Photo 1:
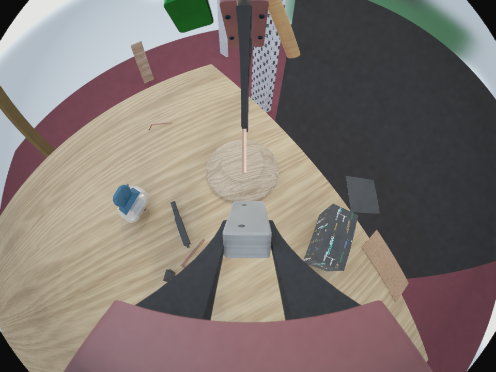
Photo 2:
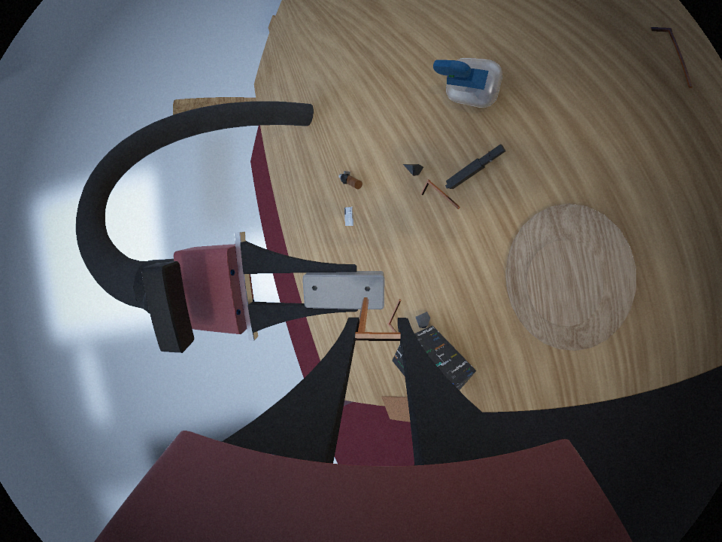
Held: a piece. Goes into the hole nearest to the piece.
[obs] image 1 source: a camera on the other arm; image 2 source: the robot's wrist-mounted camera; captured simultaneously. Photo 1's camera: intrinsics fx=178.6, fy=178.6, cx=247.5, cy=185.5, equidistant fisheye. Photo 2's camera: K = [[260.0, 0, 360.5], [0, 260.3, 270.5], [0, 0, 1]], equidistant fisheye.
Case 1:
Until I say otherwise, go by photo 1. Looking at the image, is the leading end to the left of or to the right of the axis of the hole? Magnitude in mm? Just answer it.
0.0 mm
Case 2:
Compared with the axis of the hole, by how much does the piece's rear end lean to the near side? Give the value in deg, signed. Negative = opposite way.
0
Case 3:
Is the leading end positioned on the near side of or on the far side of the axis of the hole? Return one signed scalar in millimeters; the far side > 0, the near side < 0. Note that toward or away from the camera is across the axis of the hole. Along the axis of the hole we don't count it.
0.0
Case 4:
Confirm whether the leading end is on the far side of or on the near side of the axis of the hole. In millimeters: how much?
0.0 mm
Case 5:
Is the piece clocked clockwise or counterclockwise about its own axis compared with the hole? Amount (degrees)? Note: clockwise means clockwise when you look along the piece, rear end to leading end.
Unclear from this view: probably between 27° clockwise and 18° counterclockwise. A closer look or another angle would help.
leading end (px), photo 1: (244,173)
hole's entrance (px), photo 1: (244,204)
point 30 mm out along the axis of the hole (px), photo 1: (244,166)
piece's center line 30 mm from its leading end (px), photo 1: (244,132)
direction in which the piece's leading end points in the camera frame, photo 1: [0.00, 0.98, 0.20]
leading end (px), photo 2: (365,299)
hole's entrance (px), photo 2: (367,288)
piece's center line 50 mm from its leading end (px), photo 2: (360,334)
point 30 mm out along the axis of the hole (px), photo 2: (365,302)
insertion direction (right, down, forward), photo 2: [0.07, -0.21, 0.97]
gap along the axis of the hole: 25.1 mm
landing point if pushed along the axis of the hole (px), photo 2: (367,288)
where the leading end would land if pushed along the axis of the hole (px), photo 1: (244,204)
